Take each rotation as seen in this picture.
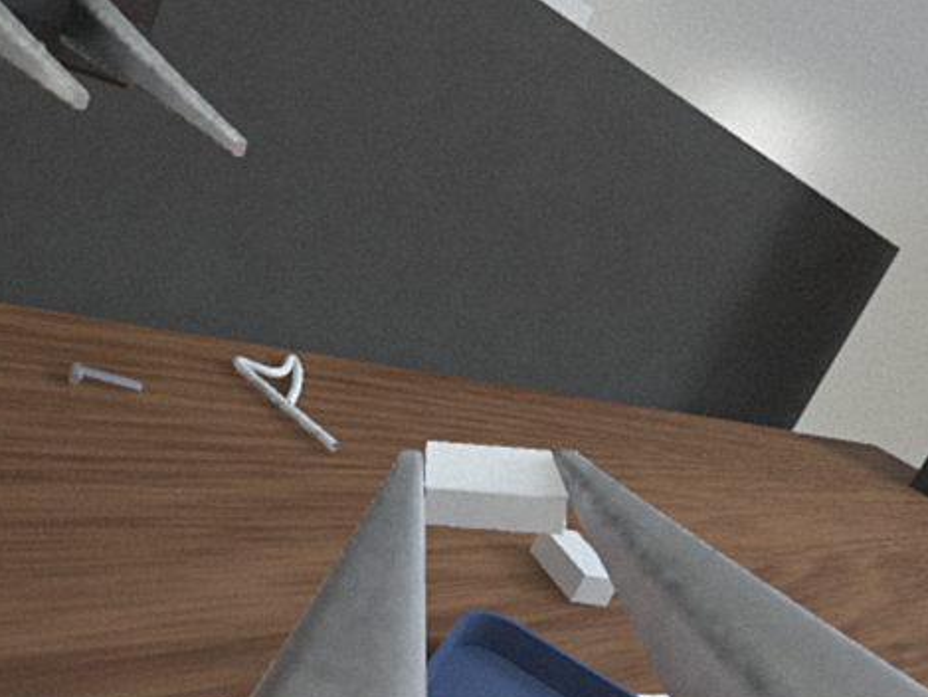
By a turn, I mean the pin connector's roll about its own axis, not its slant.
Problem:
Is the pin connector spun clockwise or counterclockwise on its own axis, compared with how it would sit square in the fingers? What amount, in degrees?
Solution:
Clockwise, 4°
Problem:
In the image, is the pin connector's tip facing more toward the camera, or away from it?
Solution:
Away
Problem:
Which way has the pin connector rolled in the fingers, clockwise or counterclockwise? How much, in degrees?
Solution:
Clockwise, 4°
